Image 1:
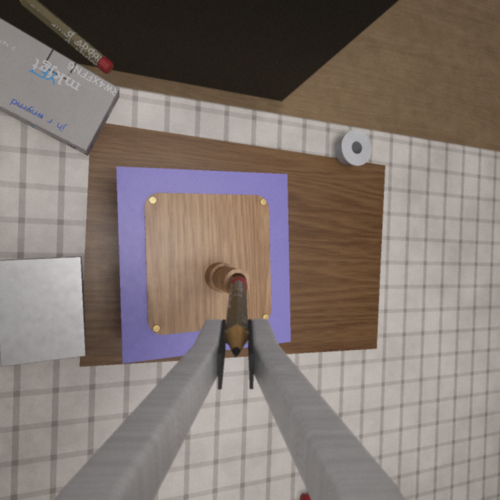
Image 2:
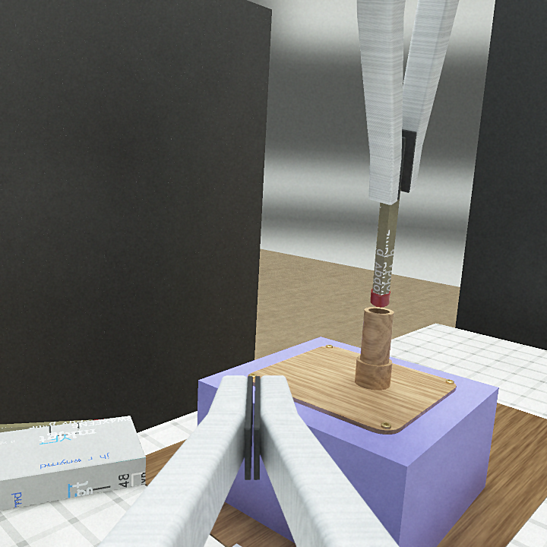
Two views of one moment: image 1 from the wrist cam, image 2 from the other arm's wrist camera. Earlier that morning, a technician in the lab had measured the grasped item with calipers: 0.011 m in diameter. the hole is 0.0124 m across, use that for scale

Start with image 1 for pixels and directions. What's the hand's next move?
Tilt the grasped item's tail end 16° up in the image and 14° farther from the camera, pivoting on its leading end. Shift the grasped item 0.7 mm up in the image and 0.8 mm farther from the camera. Then slide it straight in.
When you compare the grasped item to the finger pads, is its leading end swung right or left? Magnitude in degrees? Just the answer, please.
0°
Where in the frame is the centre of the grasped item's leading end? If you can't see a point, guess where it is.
(238, 284)
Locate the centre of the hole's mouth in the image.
(237, 282)
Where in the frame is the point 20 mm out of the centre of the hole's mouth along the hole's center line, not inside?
(248, 286)
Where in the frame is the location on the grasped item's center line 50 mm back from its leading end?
(237, 314)
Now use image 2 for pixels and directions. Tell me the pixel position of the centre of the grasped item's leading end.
(379, 303)
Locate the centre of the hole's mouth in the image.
(379, 310)
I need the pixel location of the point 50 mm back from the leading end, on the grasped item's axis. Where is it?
(387, 226)
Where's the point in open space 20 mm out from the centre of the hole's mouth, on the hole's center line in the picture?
(382, 277)
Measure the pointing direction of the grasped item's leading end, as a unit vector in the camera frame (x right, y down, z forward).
[0.02, 0.85, 0.53]
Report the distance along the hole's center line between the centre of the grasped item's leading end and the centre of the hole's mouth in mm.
5.0 mm
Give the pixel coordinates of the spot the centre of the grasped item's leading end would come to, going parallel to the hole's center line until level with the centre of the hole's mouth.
(378, 311)
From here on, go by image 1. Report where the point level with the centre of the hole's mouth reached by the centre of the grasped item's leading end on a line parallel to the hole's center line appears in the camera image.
(235, 283)
